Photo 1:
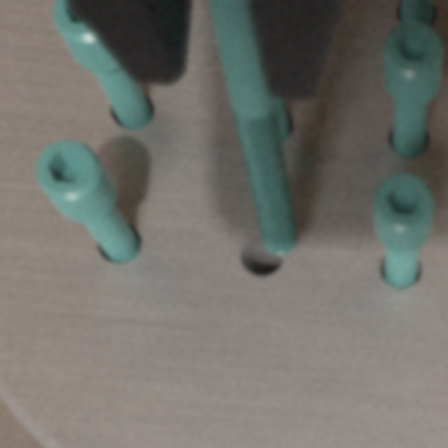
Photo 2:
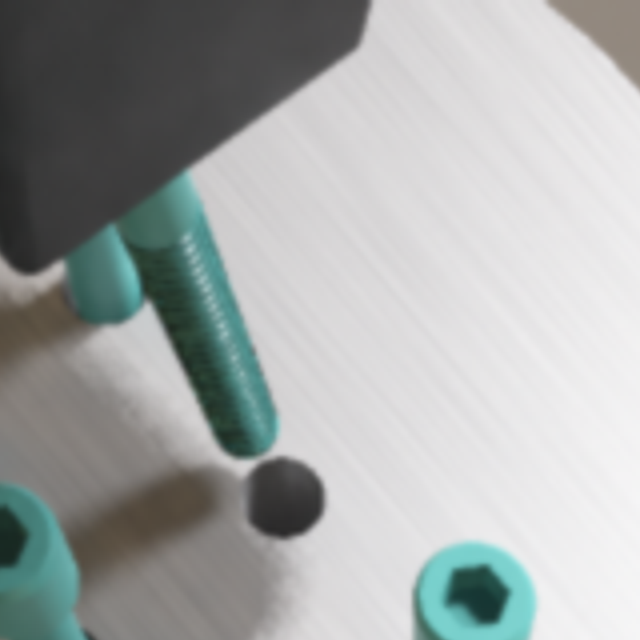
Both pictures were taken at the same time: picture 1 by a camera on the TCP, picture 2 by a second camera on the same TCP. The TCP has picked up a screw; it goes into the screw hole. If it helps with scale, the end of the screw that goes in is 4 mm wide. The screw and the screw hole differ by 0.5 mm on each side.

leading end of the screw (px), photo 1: (280, 240)
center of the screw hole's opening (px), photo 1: (262, 255)
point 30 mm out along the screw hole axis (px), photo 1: (179, 13)
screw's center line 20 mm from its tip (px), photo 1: (245, 62)
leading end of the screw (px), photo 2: (246, 427)
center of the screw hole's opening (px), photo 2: (283, 497)
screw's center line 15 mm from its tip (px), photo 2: (165, 232)
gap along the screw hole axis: 3 mm
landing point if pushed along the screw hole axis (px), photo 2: (252, 464)
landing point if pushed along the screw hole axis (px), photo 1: (284, 257)

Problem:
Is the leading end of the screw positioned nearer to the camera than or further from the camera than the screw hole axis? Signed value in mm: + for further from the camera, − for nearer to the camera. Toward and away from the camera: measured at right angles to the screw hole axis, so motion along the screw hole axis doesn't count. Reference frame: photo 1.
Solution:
-1

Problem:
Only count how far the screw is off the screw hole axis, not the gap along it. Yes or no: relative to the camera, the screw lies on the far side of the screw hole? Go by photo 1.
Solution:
No

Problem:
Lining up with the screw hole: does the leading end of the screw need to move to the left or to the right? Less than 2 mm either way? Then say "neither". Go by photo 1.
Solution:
left

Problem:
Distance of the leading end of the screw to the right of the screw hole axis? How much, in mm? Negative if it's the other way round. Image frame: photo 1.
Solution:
3

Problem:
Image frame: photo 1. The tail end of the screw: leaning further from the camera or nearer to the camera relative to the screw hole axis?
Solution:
further

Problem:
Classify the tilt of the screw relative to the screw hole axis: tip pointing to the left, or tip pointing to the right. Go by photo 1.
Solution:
left

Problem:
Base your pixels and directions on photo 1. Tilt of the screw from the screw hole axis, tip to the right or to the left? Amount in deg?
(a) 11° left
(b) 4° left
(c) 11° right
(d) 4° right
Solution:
b

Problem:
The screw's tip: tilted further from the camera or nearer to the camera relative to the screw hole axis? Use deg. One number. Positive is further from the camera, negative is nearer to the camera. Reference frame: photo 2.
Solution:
4

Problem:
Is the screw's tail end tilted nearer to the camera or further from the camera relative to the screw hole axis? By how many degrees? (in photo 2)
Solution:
nearer, 4°
